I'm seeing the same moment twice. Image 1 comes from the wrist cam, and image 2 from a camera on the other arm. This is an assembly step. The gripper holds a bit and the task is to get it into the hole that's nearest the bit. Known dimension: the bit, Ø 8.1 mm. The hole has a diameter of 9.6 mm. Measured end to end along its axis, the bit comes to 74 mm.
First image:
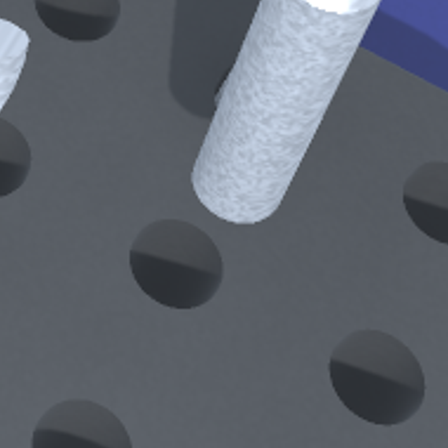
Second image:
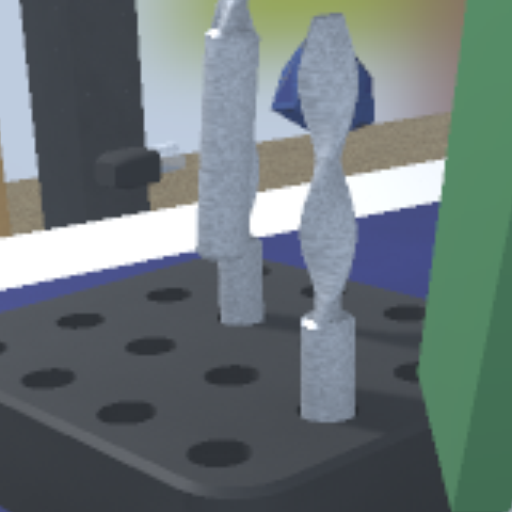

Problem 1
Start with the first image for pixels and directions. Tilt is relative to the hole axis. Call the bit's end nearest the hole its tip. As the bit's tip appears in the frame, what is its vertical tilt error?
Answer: Tip tilted down

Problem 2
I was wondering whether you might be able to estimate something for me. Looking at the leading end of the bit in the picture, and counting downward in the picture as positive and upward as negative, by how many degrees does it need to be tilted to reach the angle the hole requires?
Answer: -4°

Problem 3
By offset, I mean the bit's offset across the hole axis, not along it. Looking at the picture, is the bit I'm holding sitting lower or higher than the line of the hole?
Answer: lower

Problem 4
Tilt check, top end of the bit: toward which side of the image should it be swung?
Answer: Right
